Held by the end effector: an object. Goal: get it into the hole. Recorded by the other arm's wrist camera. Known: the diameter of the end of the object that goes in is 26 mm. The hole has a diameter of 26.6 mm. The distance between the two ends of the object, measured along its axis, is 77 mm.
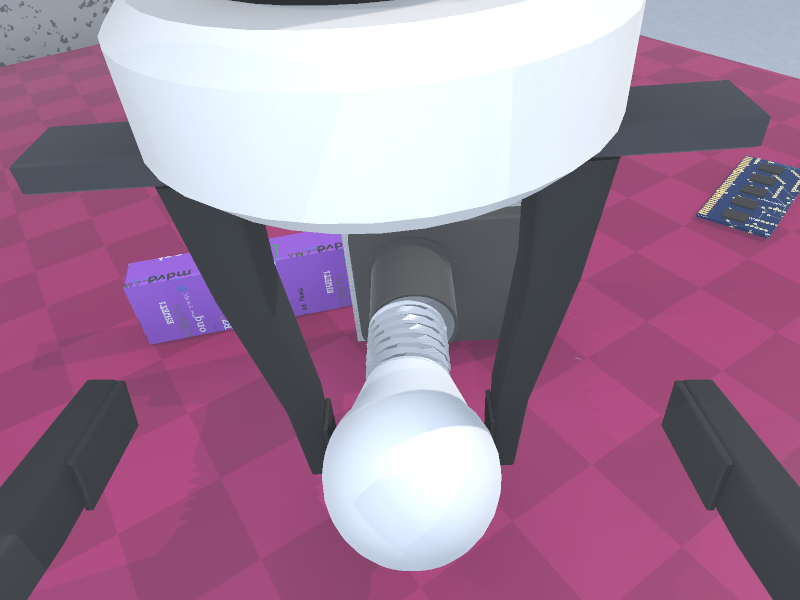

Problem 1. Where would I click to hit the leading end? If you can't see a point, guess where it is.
x=406, y=328
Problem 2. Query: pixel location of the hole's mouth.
x=413, y=327
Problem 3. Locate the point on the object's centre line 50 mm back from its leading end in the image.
x=411, y=458
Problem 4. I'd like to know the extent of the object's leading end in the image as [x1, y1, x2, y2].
[370, 300, 442, 353]
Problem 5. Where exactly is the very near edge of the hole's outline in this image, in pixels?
x=412, y=296
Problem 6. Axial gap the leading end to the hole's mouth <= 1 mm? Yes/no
Yes
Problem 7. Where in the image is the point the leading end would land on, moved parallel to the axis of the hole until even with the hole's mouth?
x=406, y=327
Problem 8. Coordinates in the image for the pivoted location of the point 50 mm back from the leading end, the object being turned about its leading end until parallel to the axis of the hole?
x=411, y=458
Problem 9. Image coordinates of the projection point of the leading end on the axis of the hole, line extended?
x=413, y=327
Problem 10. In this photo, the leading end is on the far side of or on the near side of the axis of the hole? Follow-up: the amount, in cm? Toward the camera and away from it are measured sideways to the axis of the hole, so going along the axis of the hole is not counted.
0.0 cm
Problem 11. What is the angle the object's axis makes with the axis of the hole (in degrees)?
0 degrees
